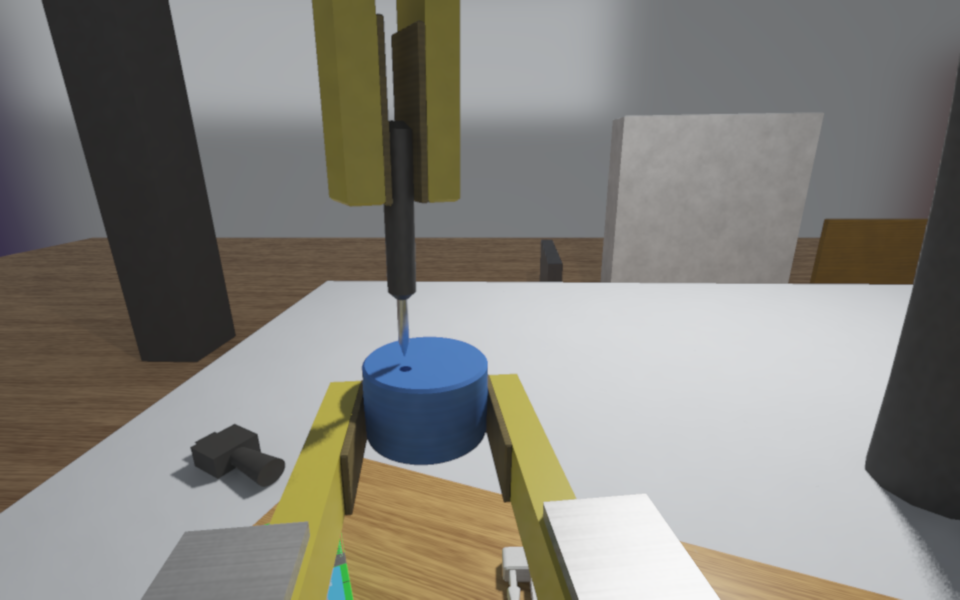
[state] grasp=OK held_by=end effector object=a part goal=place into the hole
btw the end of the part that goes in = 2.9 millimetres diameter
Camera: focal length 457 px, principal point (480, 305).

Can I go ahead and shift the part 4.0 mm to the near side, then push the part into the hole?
Yes. It's already straight, so go ahead.
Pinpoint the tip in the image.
(404, 356)
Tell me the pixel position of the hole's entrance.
(405, 368)
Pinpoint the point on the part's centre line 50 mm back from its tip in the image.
(397, 152)
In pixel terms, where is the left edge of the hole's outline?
(398, 369)
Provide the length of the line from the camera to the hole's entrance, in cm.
11.8 cm
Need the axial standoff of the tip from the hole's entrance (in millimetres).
1.6 mm
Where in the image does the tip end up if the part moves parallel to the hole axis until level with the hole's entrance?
(404, 362)
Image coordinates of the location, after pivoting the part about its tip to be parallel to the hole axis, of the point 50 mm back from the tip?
(396, 152)
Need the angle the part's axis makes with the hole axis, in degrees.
0.2 deg
